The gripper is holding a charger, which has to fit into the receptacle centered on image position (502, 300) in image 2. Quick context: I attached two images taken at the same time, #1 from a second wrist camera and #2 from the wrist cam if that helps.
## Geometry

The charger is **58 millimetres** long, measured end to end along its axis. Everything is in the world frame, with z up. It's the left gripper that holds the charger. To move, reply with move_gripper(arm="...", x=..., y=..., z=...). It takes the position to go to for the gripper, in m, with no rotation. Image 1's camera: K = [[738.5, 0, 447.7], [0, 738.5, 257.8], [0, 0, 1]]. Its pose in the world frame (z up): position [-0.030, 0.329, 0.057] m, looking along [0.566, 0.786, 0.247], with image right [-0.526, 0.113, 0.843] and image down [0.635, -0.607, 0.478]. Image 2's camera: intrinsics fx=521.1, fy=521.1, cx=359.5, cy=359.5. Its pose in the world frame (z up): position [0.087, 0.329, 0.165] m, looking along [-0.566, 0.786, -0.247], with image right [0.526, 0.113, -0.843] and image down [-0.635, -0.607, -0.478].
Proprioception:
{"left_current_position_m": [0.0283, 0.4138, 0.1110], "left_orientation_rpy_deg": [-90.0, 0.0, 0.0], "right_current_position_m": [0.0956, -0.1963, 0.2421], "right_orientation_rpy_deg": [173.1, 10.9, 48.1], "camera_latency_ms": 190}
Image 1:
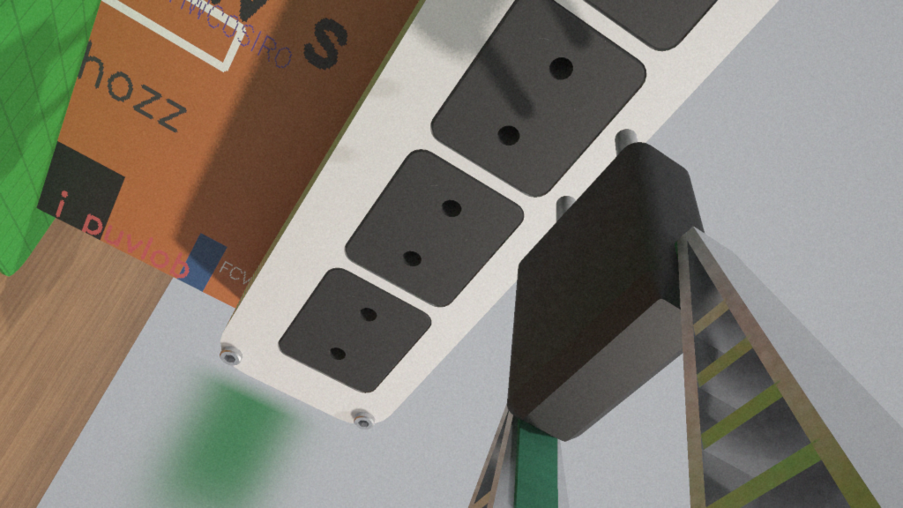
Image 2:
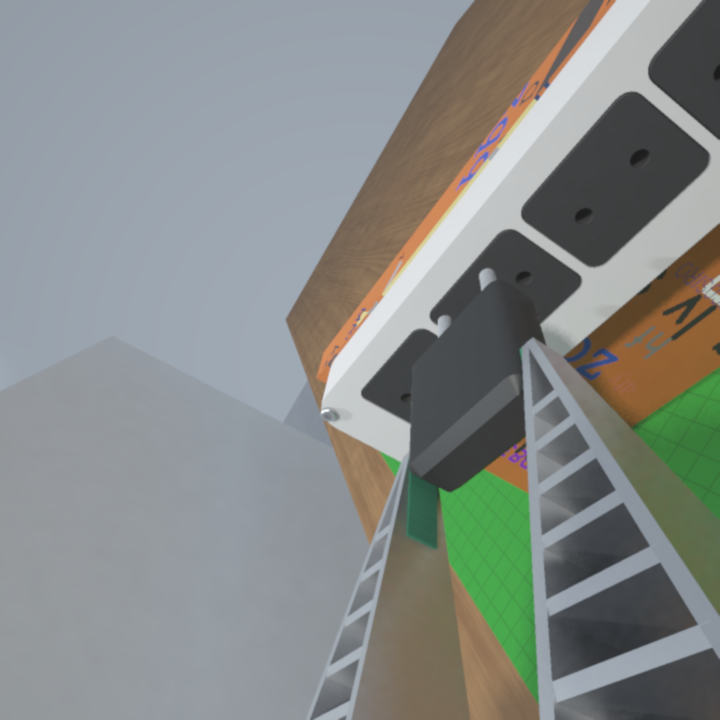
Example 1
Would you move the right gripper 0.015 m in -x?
move_gripper(arm="right", x=0.0806, y=-0.1963, z=0.2421)
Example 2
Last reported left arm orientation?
[-90.0, 0.0, 0.0]
